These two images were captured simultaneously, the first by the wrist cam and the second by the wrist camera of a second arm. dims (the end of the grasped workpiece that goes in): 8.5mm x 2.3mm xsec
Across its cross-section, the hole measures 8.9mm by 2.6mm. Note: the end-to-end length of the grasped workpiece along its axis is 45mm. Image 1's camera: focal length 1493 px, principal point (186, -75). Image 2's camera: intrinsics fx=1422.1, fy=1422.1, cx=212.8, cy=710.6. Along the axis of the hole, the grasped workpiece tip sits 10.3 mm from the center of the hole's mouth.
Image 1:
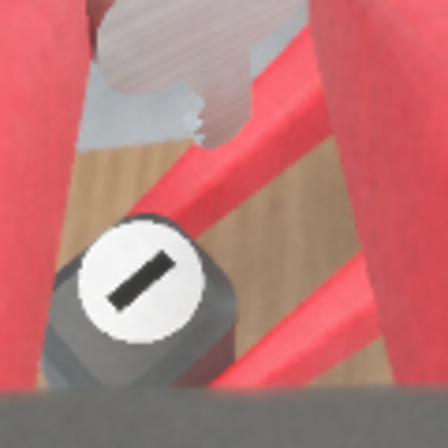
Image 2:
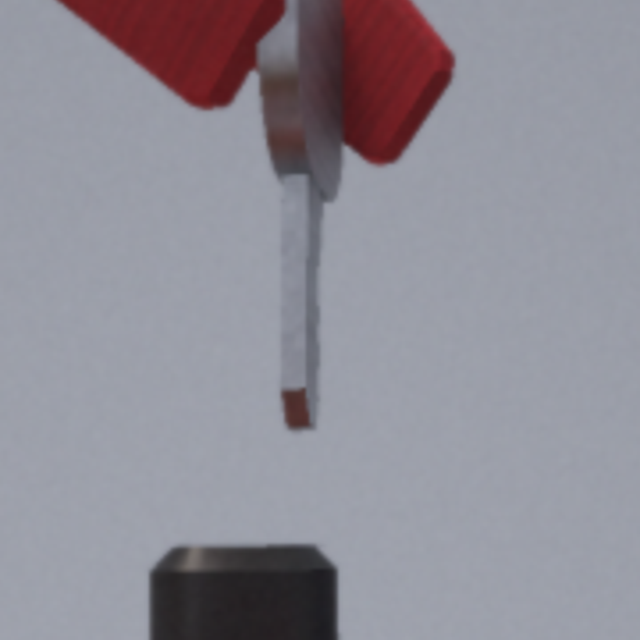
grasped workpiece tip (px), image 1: (216, 138)
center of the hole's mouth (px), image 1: (141, 281)
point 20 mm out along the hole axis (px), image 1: (132, 214)
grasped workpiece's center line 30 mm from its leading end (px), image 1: (204, 10)
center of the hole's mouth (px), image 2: (255, 546)
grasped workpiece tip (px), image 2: (301, 429)
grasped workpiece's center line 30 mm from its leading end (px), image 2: (304, 87)
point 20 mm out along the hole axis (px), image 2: (253, 346)
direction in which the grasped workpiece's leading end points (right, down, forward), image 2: [-0.01, 1.00, 0.07]
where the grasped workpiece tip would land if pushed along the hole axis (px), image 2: (301, 544)
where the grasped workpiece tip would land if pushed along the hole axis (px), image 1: (216, 174)

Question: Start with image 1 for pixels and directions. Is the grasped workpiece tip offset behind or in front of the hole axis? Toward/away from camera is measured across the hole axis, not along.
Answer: behind

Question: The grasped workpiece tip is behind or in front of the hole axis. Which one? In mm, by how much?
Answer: behind, 13 mm

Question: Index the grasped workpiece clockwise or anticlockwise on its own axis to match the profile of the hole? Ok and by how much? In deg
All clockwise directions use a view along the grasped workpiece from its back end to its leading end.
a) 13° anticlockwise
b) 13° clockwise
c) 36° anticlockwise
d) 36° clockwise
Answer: a

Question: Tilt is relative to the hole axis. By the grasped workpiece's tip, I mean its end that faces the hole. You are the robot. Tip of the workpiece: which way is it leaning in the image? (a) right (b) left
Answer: a

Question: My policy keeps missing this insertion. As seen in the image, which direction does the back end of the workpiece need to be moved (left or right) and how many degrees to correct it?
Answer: Right, 2 degrees

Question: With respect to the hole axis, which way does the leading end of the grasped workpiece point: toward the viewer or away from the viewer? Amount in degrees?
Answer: 0°

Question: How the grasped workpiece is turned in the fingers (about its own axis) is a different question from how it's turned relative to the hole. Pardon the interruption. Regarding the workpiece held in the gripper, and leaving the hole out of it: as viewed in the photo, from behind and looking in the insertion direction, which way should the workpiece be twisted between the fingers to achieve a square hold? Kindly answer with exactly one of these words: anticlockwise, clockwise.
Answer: clockwise

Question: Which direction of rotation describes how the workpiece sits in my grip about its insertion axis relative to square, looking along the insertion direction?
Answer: Counterclockwise
